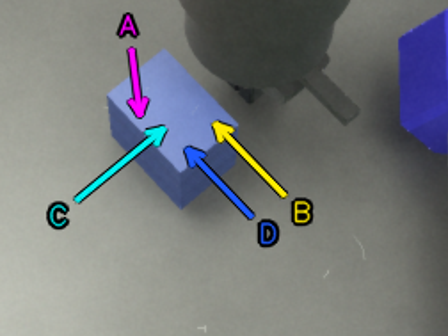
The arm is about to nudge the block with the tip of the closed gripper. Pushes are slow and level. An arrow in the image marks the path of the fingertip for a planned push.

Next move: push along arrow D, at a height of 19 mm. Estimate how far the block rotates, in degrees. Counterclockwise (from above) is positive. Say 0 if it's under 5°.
0
